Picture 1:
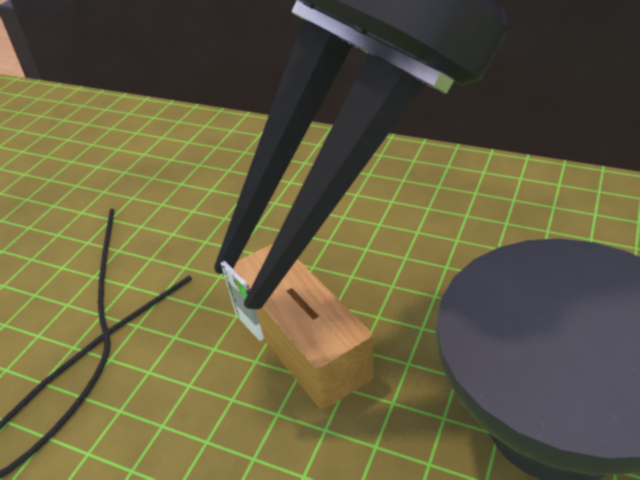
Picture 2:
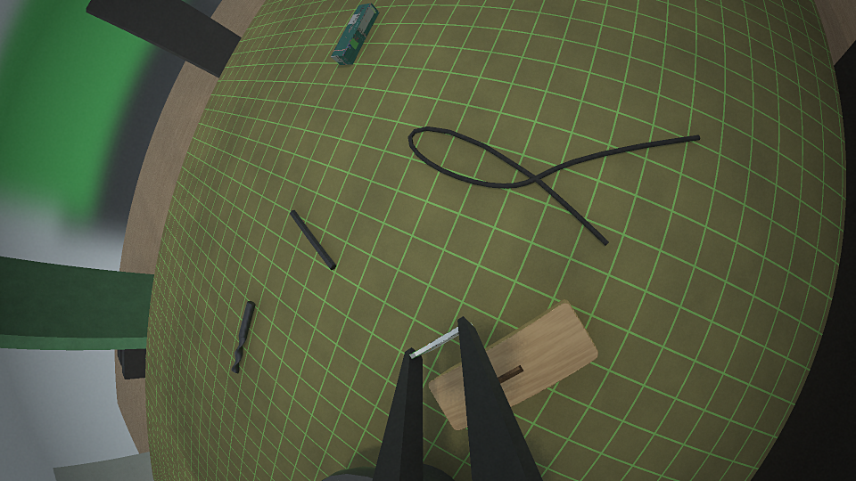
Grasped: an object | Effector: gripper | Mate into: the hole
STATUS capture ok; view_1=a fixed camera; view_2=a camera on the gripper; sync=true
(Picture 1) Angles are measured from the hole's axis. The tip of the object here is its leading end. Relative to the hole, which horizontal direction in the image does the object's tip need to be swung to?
Left

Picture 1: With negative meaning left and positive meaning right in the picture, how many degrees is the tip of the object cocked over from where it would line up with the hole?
3°

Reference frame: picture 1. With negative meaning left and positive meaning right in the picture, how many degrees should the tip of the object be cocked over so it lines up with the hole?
-3°

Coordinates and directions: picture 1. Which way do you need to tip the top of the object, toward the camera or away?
toward

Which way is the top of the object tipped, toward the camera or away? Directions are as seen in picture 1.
away

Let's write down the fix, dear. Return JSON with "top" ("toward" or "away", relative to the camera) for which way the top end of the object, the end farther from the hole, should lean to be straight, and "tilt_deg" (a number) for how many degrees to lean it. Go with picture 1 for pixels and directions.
{"top": "toward", "tilt_deg": 7}

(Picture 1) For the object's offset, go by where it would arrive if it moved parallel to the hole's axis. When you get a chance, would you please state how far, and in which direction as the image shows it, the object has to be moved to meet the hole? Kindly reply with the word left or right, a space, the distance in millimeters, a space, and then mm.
right 27.2 mm

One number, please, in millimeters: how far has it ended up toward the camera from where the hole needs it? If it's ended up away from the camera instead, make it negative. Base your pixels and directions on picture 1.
+19.2 mm

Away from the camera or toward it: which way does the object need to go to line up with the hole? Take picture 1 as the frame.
away
